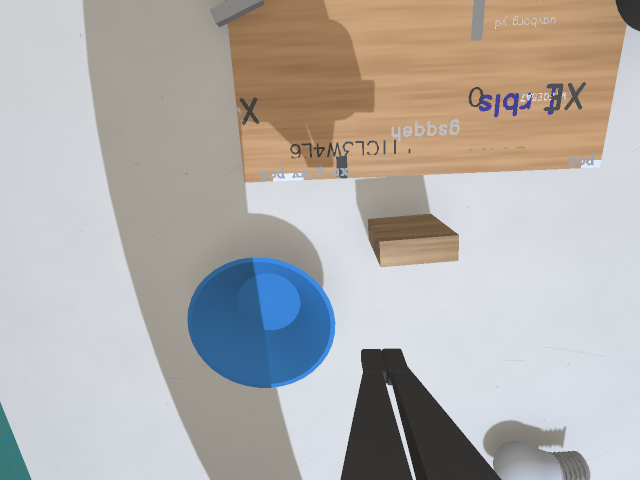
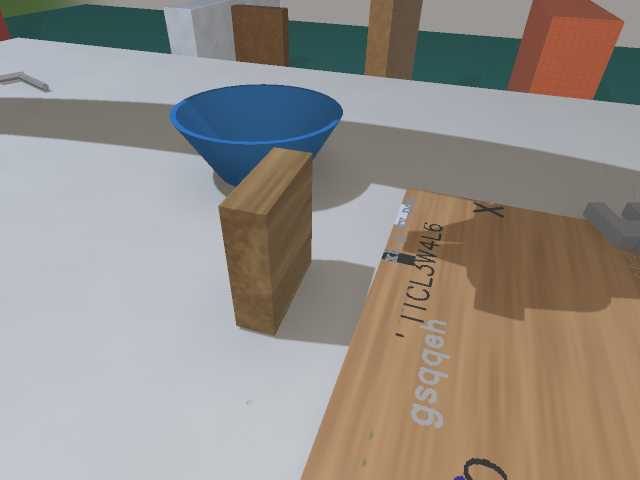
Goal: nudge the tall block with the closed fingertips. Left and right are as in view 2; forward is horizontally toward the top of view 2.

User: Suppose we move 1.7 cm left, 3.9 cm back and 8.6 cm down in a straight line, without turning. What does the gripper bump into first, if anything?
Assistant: Nothing
